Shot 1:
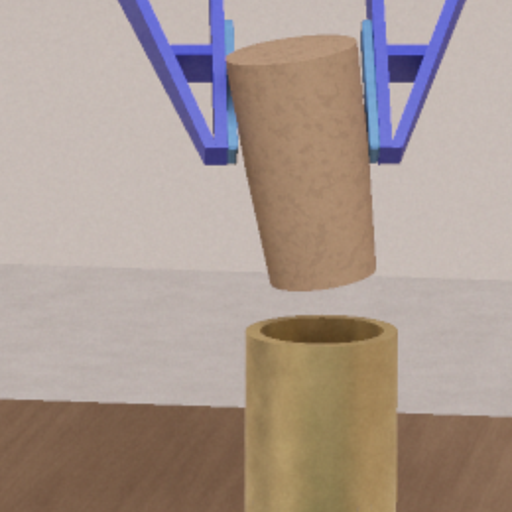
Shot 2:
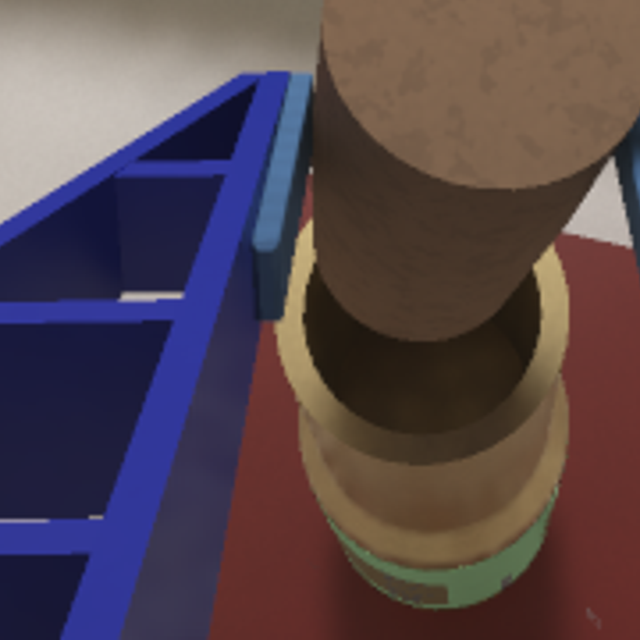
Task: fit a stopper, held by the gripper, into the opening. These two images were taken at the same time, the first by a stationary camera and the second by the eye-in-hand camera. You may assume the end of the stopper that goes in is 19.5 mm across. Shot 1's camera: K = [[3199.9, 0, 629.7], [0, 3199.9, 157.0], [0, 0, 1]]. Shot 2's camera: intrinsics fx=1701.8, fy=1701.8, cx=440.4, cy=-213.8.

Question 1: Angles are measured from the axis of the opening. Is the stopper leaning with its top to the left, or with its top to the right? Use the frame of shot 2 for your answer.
Top to the right
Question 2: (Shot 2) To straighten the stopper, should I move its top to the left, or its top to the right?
Top to the left
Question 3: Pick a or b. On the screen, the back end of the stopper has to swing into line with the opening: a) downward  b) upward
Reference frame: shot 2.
a
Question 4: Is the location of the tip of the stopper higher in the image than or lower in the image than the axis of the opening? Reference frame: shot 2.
Higher
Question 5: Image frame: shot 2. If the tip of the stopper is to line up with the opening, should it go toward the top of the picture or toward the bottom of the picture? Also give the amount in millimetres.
3.5 mm down
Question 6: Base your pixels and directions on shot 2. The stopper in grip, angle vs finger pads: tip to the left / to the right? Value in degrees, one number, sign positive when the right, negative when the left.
-8
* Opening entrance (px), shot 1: [321, 330]
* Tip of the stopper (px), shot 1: [323, 275]
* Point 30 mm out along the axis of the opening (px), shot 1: [323, 144]
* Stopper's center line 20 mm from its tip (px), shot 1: [306, 153]
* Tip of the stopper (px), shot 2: [419, 233]
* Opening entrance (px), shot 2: [422, 309]
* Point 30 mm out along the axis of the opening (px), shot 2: [410, 197]
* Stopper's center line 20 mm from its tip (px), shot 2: [453, 134]
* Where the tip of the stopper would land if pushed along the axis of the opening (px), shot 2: [422, 266]
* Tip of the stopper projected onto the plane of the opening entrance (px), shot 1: [322, 335]
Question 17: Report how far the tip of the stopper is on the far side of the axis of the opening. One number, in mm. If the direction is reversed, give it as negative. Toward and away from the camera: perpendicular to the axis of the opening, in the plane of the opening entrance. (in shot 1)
-3.5
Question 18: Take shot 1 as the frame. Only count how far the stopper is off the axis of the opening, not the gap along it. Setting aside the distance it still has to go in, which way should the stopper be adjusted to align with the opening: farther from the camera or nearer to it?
Farther
